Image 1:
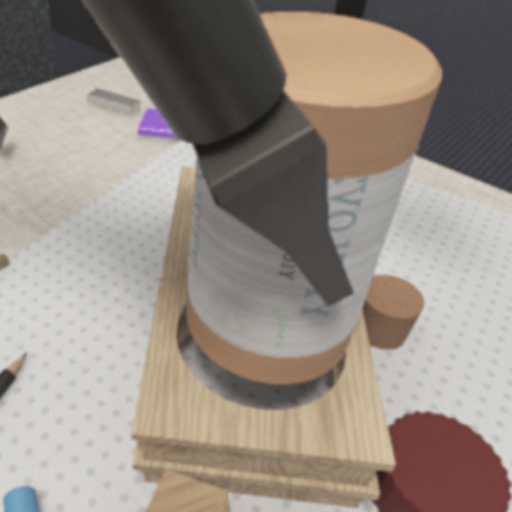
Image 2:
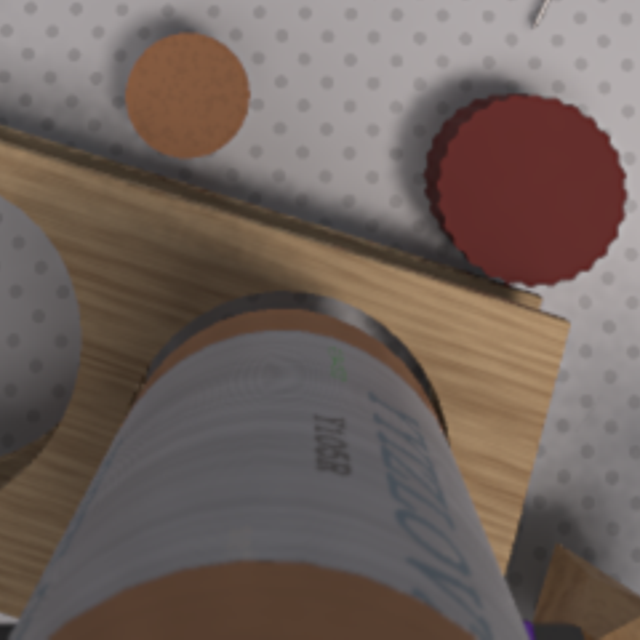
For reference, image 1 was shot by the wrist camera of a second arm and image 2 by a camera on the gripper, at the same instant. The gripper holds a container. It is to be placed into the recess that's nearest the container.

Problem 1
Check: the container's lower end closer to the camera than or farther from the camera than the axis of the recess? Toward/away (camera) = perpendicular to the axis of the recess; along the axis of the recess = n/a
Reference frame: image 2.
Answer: closer
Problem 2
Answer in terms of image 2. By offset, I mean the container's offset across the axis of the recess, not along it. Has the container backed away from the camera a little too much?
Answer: No
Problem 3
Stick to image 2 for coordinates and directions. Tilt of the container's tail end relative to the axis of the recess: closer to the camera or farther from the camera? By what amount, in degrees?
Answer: 0°
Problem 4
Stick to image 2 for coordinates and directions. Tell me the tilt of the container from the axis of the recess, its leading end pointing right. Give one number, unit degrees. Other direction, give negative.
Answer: 0
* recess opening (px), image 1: (260, 335)
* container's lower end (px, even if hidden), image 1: (266, 318)
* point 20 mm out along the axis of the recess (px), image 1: (266, 300)
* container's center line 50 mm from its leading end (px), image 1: (286, 216)
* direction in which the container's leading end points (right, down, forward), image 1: [-0.03, 0.79, 0.61]
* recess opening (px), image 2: (284, 462)
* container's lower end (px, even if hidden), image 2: (282, 477)
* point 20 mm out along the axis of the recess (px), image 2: (282, 514)
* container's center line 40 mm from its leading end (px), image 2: (276, 611)
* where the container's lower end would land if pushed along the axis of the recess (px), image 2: (283, 454)
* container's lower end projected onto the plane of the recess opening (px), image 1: (263, 334)
